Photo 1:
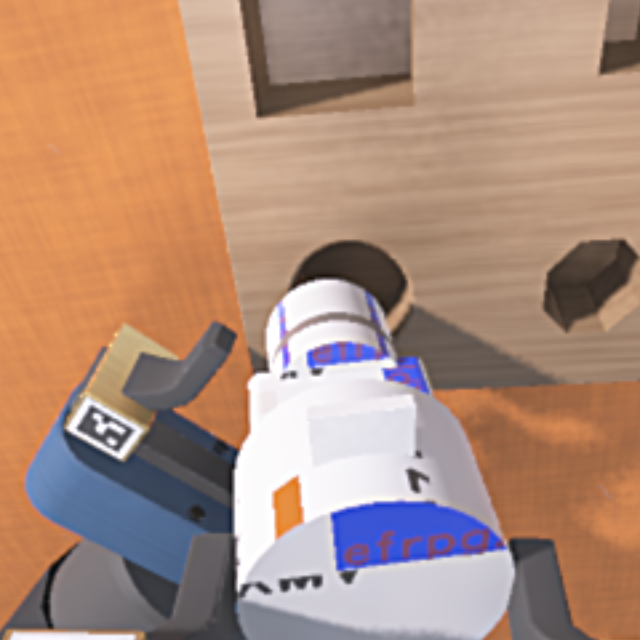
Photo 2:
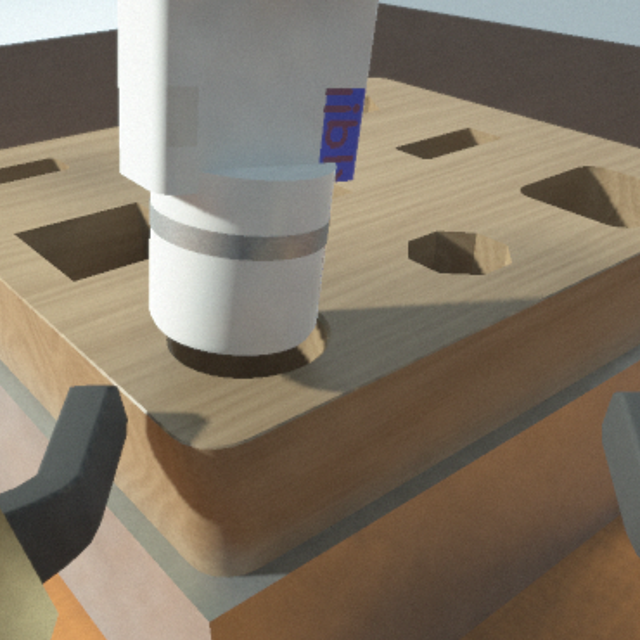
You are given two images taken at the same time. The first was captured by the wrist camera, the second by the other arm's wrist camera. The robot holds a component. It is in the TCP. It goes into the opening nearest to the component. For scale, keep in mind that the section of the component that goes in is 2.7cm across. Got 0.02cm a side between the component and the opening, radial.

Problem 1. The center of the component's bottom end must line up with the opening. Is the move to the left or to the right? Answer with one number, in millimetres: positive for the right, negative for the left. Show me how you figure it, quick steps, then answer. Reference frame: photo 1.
Tip at [327, 334], opening at [350, 303]
Gap along the axis ≈ 6.5 mm
Pushed straight in, it lands at [328, 320]
Its miss has a component of 20.6 px to the left
Scale that way ≈ 4.33 px/mm
Offset = 20.6 / 4.33 = 4.8 mm
Answer: 4.8

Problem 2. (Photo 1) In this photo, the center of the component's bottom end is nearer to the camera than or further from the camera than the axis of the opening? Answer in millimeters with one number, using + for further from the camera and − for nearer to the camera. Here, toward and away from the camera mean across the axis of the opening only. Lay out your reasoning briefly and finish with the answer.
Photo 1: tip at [327, 334], opening at [350, 303]
Photo 2: tip at [234, 319], opening at [249, 333]
Let g be the gap along the axis, d the offset away from photo 1's camera, and s the offset to the right in photo 1
s ≈ -4.8 mm
In photo 1 it looks 7.1 mm out along the axis: 0.46 g + 0.89 d + 0.03 s = 7.1
In photo 2 it looks 2.5 mm out along the axis: 0.87 g - 0.46 d + 0.2 s = 2.5
Solving: g = 6.5 mm, d = 4.8 mm
Answer: 4.8

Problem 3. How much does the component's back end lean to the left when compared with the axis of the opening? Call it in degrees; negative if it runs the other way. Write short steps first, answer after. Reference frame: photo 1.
Tip at [327, 334]
50 mm back along its center line: [353, 477]
If it were straight, that would be at [312, 478]
The difference has a component of 41.1 px to the right
At about 5.57 px/mm, that's 41.1 / 5.57 = 7.4 mm
Its back end leans asin(7.4 / 50) = 9° that way, so its tip points to the left
Answer: -9
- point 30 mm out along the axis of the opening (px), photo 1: [346, 375]
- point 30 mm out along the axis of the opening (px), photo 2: [238, 163]
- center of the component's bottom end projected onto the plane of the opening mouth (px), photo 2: [236, 353]

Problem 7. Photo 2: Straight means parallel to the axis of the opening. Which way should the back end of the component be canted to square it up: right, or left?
It should be canted left.

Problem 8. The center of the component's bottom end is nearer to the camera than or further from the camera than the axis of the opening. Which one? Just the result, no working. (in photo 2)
nearer

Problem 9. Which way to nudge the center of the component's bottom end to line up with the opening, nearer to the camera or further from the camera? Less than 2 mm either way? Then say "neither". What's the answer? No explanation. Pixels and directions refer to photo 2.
further
